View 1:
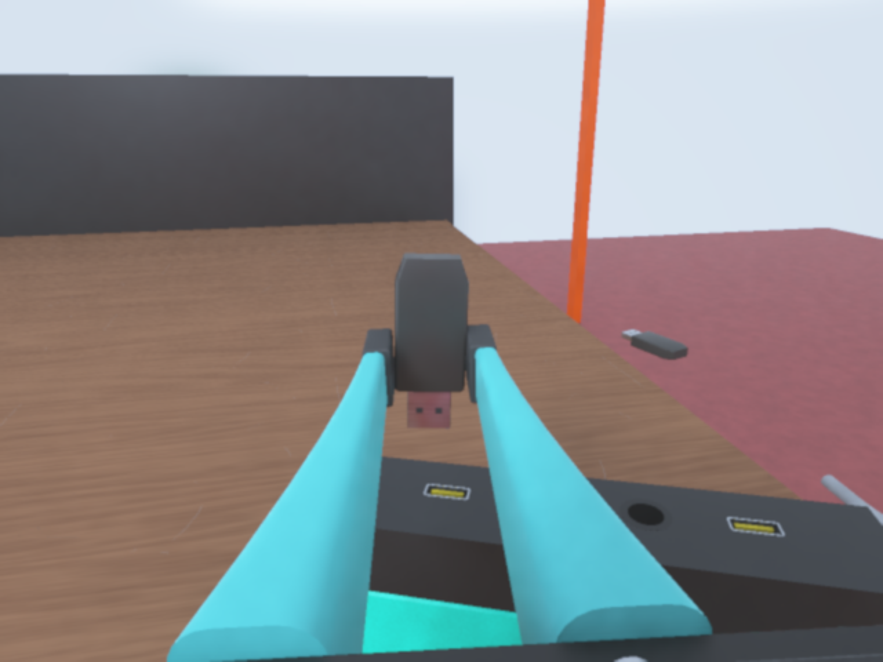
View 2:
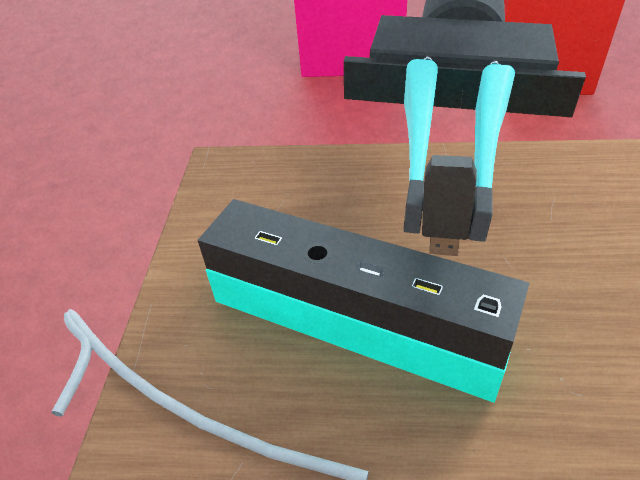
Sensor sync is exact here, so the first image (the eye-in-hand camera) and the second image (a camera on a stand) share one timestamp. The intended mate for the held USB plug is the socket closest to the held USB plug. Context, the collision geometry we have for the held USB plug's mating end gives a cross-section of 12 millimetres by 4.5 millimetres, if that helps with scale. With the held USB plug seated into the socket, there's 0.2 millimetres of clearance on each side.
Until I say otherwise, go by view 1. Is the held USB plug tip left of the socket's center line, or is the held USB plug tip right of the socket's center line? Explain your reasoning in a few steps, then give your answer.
Tip at (428, 424), socket at (447, 491)
Gap along the axis ≈ 23.0 mm
Pushed straight in, it lands at (429, 494)
Its miss has a component of 17.4 px left
Scale that way ≈ 3.39 px/mm
Offset = 17.4 / 3.39 = 5.1 mm
So: left
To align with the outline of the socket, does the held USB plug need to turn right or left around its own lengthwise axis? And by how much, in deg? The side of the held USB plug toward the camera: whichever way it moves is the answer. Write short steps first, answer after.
Across its tip, its midline runs from (407, 424) to (449, 425)
Matched to the socket, that would run from (407, 422) to (449, 427)
So it's rolled about 13° right
So: left, 13°
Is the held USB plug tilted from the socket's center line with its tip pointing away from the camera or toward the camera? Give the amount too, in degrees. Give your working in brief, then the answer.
If it were straight, the held USB plug would be seen about 61° from end-on
It's seen about 62° from end-on
Its top leans 62 - 61 = 1° away from the camera, so its tip points toward the camera
So: toward, 1°
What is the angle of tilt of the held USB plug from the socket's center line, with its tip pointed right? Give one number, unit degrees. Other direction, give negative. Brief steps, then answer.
Tip at (428, 424)
30 mm back along its center line: (430, 323)
If it were straight, that would be at (426, 324)
The difference has a component of 4.0 px right
At about 3.79 px/mm, that's 4.0 / 3.79 = 1.1 mm
Its top leans asin(1.1 / 30) = 2° that way, so its tip points left
So: -2
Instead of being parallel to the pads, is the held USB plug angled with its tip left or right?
left
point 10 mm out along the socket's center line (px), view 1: (446, 462)
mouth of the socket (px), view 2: (427, 286)
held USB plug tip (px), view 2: (443, 251)
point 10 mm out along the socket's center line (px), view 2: (429, 271)
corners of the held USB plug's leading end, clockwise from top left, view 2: (429, 246), (458, 249), (457, 256), (429, 254)
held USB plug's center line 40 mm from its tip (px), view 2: (450, 178)
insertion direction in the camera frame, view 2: [0.06, 0.70, 0.71]
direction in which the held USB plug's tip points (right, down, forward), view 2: [0.10, 0.70, 0.71]
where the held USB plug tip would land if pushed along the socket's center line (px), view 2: (438, 286)
